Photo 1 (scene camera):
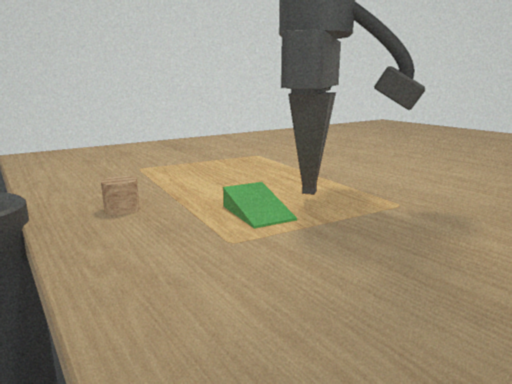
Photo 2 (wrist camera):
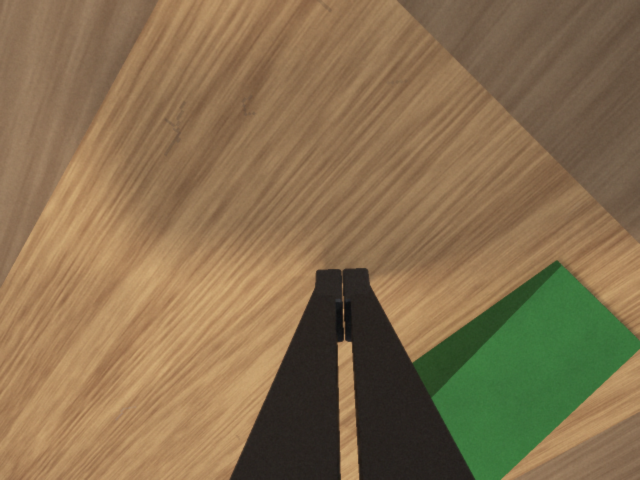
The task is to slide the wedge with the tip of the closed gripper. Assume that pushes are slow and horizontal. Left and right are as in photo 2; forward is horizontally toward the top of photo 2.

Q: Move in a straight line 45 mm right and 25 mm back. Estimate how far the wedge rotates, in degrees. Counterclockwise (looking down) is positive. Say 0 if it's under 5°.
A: -17
